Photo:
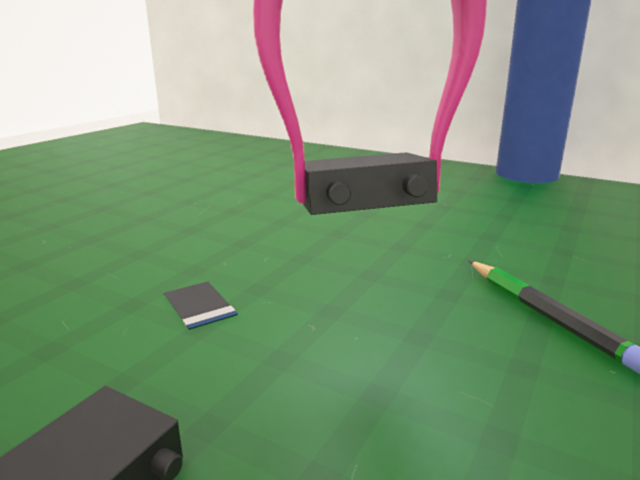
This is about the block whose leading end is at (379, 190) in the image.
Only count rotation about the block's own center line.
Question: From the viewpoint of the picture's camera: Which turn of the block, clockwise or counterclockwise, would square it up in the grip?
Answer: clockwise

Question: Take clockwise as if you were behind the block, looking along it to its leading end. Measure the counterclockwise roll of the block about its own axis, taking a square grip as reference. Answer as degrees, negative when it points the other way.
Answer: -3

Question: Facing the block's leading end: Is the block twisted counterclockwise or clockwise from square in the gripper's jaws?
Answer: counterclockwise
